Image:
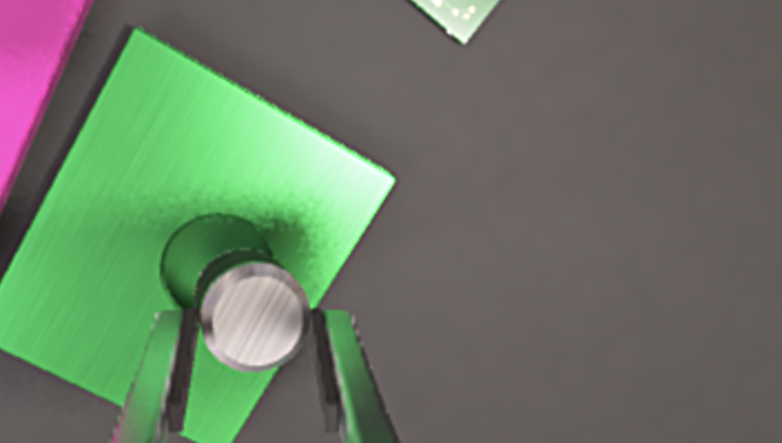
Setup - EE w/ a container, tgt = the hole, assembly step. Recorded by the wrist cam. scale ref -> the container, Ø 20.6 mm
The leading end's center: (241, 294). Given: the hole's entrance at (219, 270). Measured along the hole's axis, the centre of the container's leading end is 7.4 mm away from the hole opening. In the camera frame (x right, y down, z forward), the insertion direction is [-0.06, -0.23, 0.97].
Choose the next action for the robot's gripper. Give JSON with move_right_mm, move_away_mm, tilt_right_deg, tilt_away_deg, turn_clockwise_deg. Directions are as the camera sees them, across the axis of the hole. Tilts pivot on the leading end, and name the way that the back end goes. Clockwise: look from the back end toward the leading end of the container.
{"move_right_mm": -4.2, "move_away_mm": -3.4, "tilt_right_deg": -6, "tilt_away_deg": 6, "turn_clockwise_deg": 0}
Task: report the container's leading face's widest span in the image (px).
79
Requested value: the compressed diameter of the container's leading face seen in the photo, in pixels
75
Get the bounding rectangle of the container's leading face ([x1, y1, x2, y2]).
[202, 256, 279, 332]
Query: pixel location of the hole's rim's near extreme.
(213, 216)
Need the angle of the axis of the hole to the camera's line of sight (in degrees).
18
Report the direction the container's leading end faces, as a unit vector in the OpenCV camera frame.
[-0.16, -0.13, 0.98]
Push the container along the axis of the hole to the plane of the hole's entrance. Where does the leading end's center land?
(239, 283)
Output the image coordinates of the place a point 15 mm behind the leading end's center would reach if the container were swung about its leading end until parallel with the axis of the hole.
(245, 321)
